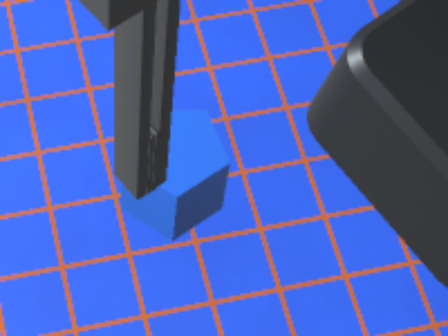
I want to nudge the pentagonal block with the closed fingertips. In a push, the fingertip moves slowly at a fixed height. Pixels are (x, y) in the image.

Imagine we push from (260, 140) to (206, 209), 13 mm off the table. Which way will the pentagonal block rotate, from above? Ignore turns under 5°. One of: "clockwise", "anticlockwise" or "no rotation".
clockwise

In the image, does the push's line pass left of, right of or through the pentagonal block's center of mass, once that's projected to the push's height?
Right of it
